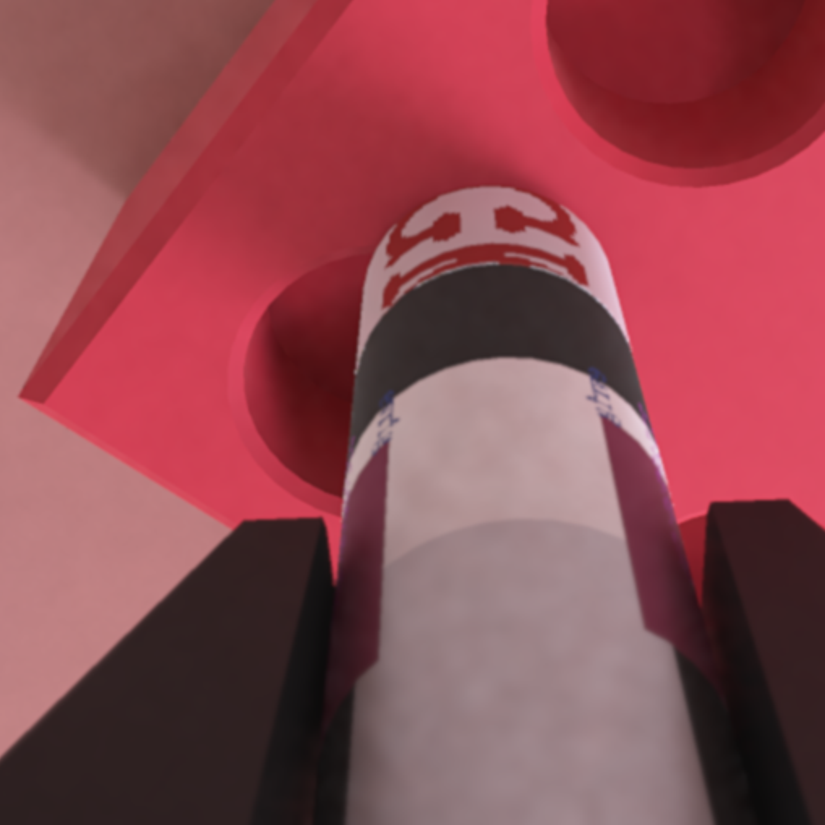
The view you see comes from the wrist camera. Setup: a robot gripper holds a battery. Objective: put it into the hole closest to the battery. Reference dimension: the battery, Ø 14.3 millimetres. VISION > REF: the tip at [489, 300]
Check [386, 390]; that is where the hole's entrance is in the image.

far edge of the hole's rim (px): [385, 512]
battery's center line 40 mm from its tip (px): [529, 788]
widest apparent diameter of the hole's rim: 288 px
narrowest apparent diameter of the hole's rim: 252 px
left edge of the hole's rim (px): [241, 387]
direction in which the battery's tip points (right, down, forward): [-0.06, -0.45, 0.89]
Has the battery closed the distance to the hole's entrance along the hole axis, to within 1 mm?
yes
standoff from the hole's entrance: 0.3 mm
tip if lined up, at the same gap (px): [386, 392]
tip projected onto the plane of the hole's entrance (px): [489, 298]
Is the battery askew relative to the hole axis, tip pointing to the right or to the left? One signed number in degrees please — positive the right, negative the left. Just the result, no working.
-0.9
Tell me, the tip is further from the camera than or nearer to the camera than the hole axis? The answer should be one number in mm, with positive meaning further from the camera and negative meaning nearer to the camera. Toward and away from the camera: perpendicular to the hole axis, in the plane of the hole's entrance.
-6.1
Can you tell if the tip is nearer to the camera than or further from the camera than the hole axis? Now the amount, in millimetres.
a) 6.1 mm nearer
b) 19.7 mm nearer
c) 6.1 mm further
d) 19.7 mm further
a
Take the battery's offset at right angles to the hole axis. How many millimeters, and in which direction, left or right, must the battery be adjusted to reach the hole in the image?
5.8 mm, left
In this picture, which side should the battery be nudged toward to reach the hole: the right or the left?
It should be nudged toward the left.
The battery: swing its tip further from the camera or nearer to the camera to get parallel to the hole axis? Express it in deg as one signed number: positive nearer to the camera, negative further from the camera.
0.1
